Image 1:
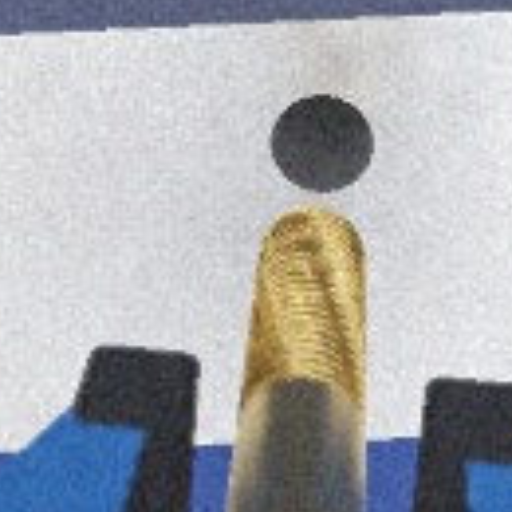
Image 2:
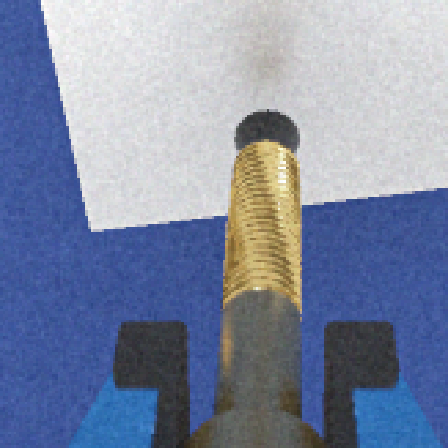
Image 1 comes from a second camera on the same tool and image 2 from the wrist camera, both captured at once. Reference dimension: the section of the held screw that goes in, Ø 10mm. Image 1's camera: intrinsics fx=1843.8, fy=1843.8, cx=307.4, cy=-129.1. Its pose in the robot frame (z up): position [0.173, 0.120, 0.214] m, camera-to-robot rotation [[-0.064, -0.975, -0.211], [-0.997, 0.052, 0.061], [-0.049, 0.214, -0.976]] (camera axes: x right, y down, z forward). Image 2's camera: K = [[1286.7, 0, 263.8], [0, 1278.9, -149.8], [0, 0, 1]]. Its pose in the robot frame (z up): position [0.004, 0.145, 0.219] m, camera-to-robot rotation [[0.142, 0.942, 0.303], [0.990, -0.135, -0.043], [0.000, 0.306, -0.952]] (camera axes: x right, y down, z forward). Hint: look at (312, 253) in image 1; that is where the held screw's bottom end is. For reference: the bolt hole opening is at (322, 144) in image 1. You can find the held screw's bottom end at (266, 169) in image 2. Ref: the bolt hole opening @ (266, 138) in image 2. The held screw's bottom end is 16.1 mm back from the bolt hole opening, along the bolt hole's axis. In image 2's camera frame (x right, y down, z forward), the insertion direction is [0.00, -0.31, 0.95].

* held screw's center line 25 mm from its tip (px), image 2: (262, 278)
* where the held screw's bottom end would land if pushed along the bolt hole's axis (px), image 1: (320, 186)
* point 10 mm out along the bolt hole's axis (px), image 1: (317, 182)
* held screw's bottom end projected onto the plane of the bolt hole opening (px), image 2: (265, 113)
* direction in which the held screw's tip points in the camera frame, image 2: [0.02, -0.32, 0.95]
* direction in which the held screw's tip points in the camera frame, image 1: [0.03, -0.21, 0.98]
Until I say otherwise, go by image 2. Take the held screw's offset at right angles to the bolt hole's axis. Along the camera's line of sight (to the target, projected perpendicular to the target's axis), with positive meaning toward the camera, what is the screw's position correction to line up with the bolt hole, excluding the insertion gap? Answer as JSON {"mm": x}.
{"mm": -4.5}
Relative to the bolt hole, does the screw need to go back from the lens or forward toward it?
Back from the lens, 4.5 mm.
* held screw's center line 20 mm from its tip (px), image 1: (306, 355)
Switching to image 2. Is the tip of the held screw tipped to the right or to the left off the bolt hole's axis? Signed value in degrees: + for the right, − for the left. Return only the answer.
1
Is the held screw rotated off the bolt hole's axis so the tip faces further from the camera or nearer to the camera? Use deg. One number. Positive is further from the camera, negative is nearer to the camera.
-1
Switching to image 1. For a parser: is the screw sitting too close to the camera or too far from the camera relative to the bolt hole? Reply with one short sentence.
It is too far from the camera.
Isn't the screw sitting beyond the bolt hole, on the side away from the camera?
Yes
